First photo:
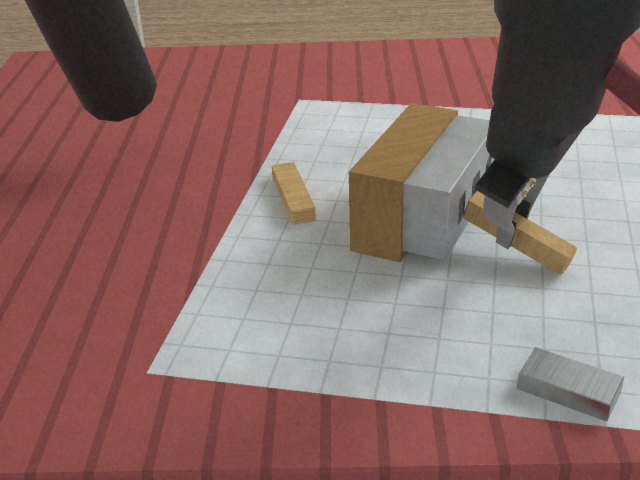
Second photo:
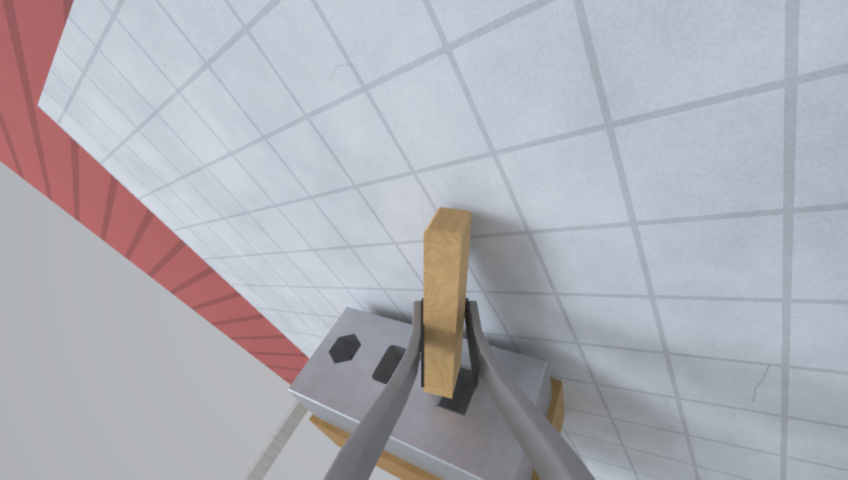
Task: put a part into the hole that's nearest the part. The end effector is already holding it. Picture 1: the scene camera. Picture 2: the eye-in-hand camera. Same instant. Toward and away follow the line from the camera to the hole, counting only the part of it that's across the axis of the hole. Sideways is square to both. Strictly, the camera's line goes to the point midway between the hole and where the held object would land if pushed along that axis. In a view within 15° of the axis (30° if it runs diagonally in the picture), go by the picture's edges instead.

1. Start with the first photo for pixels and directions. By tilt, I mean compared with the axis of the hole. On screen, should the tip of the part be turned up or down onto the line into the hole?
down
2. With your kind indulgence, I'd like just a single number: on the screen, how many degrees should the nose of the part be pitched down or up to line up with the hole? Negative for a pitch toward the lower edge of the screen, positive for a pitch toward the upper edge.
-18.7°
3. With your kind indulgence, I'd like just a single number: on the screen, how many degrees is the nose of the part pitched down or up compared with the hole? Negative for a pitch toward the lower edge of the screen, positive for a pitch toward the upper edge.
+18.7°
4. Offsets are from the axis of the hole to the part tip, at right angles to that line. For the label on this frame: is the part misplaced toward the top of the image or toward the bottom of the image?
Top
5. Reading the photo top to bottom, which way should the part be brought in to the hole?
Toward the bottom
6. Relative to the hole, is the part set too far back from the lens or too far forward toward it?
Too far back from the lens, 6.5 mm.
